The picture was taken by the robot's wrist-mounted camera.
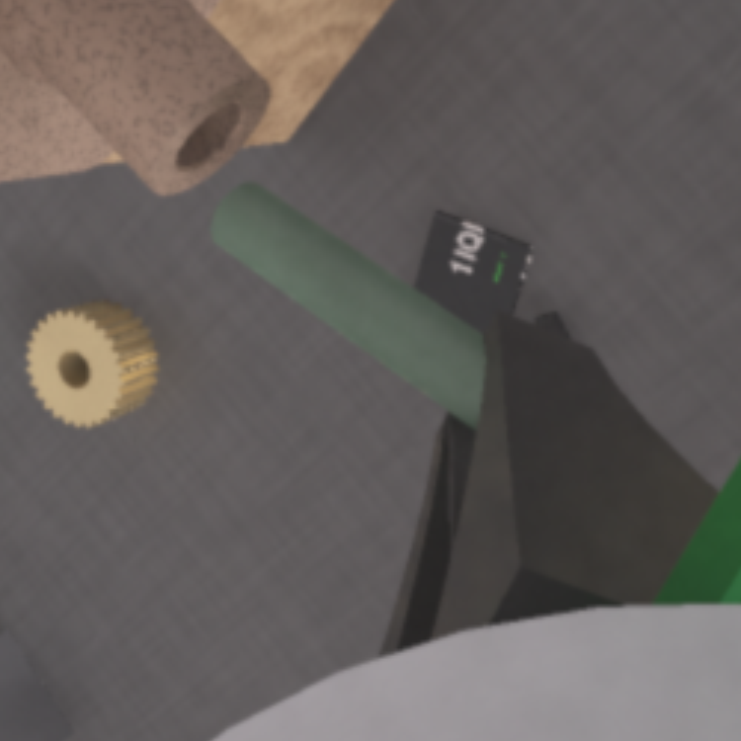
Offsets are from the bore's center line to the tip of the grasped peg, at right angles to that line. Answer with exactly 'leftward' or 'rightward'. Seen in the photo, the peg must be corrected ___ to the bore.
rightward
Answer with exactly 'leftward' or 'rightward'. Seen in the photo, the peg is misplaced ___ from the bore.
leftward
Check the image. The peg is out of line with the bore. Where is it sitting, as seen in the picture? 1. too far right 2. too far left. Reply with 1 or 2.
2
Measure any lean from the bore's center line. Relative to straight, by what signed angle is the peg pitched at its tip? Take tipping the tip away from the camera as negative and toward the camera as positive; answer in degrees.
-19°
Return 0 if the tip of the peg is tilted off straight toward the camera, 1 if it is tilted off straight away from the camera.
1
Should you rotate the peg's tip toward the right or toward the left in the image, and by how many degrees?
Toward the right, 10°
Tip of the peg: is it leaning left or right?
Left.
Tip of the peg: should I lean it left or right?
Right.
